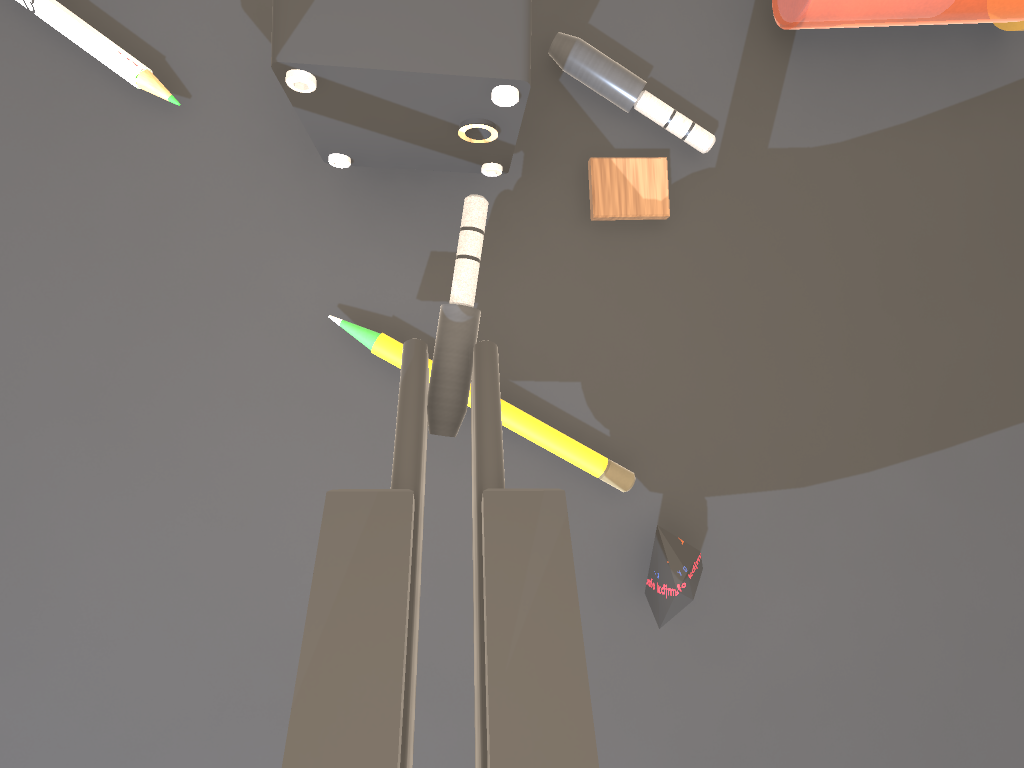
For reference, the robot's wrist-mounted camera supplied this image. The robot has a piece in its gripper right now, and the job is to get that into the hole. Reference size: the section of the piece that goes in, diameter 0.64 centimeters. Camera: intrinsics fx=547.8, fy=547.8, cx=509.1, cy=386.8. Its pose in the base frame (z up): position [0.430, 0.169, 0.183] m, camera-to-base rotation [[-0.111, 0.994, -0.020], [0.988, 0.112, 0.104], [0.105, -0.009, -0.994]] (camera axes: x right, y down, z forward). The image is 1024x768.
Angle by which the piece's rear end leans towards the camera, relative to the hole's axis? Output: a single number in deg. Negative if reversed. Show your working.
If it were straight, the piece would be seen about 70° from end-on
It's seen about 68° from end-on
Its rear end leans 70 - 68 = 2° nearer to the camera, so its tip points further from the camera
So: 2
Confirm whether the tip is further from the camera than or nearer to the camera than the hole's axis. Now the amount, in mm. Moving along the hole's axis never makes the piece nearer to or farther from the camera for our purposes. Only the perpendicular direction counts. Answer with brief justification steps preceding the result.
Tip at x=477, y=197, hole at x=478, y=133
Gap along the axis ≈ 16.7 mm
Pushed straight in, it lands at x=478, y=134
Its miss has a component of 1.1 px further from the camera
Scale that way ≈ 1.78 px/mm
Offset = 1.1 / 1.78 = 0.6 mm
So: further, 0.6 mm
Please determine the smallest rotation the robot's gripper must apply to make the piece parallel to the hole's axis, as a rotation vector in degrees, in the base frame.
[0, 3, 7]
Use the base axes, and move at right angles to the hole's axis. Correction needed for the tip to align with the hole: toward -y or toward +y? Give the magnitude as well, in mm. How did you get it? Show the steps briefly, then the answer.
Move to the right ≈ 0.0 mm, along [-0.10, 0.99, 0.04]
Move further from the camera ≈ -0.6 mm, along [0.00, 0.04, -1.00]
y: 0.0 × 0.99 + -0.6 × 0.04 = 0.0 mm
So: 0.0 mm
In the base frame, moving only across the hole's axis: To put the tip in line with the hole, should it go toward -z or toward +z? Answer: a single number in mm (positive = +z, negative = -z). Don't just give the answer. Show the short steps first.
Move to the right ≈ 0.0 mm, along [-0.10, 0.99, 0.04]
Move further from the camera ≈ -0.6 mm, along [0.00, 0.04, -1.00]
z: 0.0 × 0.04 + -0.6 × -1.0 = 0.6 mm
So: 0.6
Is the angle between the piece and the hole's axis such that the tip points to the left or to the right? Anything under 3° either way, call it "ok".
right
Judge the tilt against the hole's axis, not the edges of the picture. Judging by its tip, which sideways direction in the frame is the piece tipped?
Right
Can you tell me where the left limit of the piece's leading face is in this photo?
x=468, y=196
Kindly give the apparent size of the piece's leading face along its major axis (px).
17 px
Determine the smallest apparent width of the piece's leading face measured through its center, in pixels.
7 px
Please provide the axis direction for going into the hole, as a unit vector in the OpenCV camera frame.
[0.02, -1.00, 0.01]
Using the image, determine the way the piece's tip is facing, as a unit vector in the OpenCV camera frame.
[0.14, -0.99, 0.07]
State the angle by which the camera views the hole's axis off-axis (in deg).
65°
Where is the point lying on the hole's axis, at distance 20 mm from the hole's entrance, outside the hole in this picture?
x=476, y=209
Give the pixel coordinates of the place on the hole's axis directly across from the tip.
x=477, y=197
